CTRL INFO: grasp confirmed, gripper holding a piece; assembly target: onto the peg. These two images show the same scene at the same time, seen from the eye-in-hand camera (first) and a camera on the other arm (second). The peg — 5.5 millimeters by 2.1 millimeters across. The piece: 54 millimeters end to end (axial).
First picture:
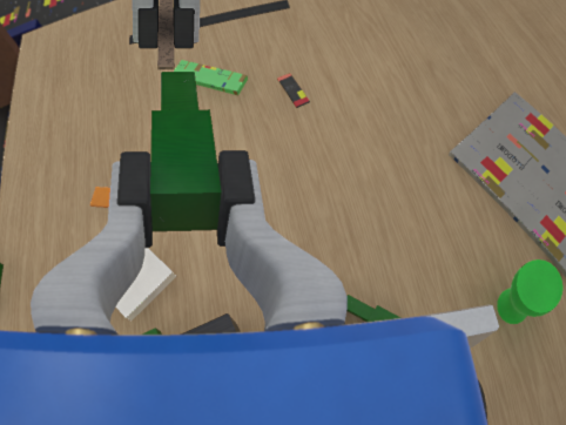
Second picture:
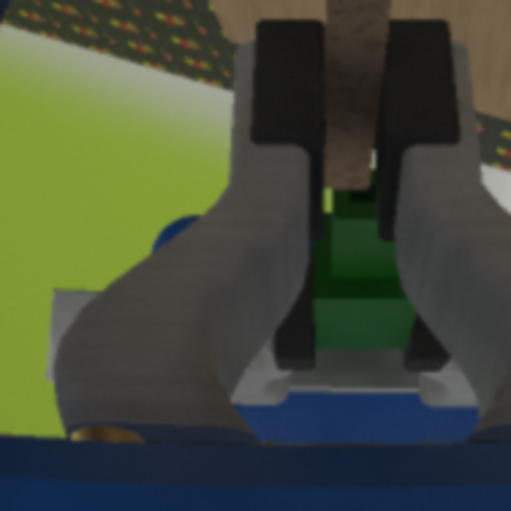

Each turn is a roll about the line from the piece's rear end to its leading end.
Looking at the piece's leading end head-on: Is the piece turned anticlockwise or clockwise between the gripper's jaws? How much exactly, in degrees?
0 degrees
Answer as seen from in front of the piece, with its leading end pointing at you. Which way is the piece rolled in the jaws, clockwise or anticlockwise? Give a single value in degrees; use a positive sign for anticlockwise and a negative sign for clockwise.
0
